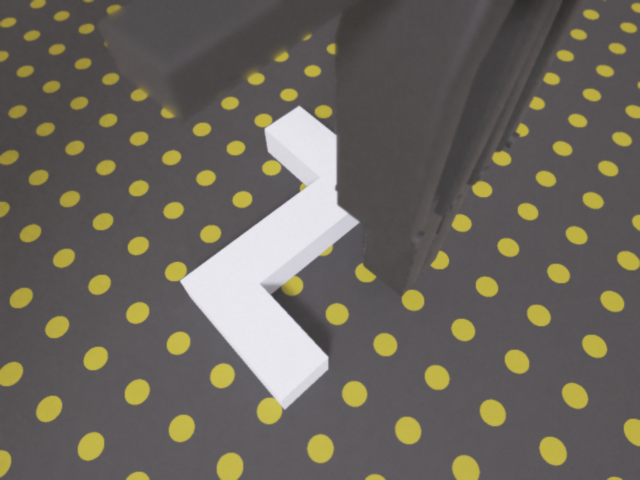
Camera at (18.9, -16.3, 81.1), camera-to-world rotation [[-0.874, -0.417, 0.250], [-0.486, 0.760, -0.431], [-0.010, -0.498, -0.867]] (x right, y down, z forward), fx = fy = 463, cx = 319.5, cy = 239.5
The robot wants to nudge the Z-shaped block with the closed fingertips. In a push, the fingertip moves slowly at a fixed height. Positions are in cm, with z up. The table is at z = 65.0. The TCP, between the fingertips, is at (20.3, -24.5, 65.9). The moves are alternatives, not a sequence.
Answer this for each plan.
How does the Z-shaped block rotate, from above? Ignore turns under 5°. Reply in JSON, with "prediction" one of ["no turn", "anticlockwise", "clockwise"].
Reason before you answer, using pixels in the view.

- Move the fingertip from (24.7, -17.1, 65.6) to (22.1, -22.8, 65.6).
Center of mass: (293, 236)
Path: (183, 384) to (333, 278)
Looking along the push, its line passes 2.3 cm right of the center of mass.
Pushing on the right turns it counterclockwise.
Answer: {"prediction": "anticlockwise"}

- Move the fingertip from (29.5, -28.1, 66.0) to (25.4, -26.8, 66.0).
Center of mass: (293, 236)
Path: (245, 109) to (309, 164)
Looking along the push, its line passes 2.7 cm left of the center of mass.
Pushing on the left turns it clockwise.
Answer: {"prediction": "clockwise"}

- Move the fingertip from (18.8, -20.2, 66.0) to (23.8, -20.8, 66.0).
Center of mass: (293, 236)
Path: (385, 385) to (266, 298)
Looking along the push, its line passes 2.7 cm left of the center of mass.
Pushing on the left turns it clockwise.
Answer: {"prediction": "clockwise"}

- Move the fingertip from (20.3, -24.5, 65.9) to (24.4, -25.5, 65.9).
Center of mass: (293, 236)
Path: (399, 262) to (315, 198)
Looking along the push, its line passes 1.8 cm right of the center of mass.
Pushing on the right turns it counterclockwise.
Answer: {"prediction": "anticlockwise"}

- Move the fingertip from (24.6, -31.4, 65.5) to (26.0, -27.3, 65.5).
Center of mass: (293, 236)
Path: (373, 109) to (304, 158)
Looking along the push, its line passes 2.7 cm right of the center of mass.
Pushing on the right turns it counterclockwise.
Answer: {"prediction": "anticlockwise"}
